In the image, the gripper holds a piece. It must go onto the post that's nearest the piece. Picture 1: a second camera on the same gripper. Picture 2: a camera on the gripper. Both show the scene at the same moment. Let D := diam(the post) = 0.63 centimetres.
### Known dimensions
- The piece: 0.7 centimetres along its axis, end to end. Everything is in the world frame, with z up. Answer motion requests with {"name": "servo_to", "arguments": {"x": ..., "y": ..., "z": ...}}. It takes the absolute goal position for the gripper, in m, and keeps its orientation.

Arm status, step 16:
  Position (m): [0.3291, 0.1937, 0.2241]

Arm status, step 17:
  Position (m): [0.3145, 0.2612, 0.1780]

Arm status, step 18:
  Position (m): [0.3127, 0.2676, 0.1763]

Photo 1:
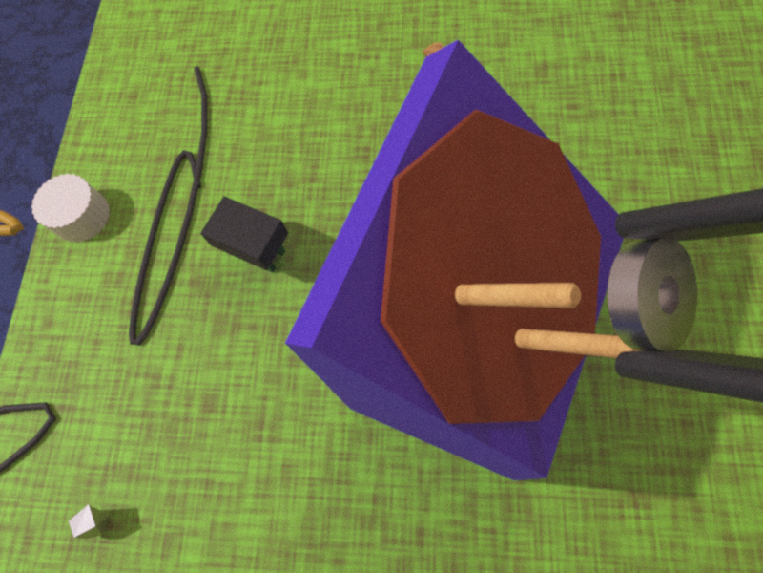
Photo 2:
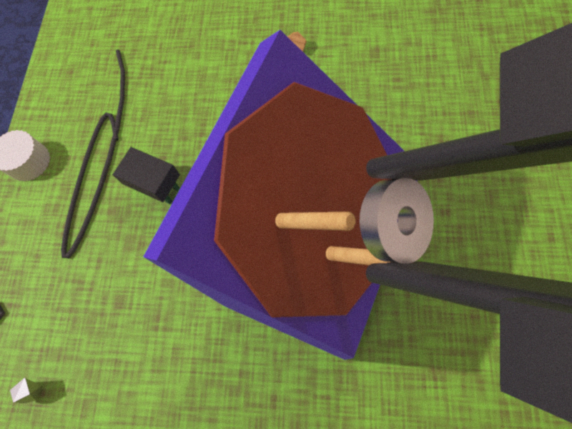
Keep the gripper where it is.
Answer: {"name": "servo_to", "arguments": {"x": 0.3127, "y": 0.2676, "z": 0.1763}}
